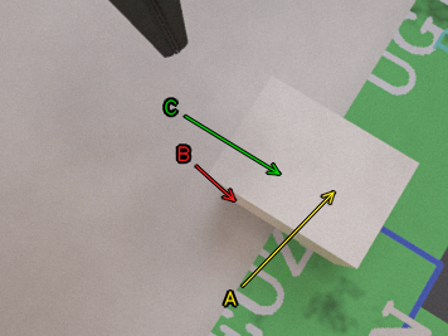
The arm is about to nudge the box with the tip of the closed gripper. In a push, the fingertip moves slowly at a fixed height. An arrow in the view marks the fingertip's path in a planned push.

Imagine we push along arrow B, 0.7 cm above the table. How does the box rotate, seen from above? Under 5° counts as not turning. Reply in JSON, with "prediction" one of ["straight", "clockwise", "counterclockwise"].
{"prediction": "counterclockwise"}
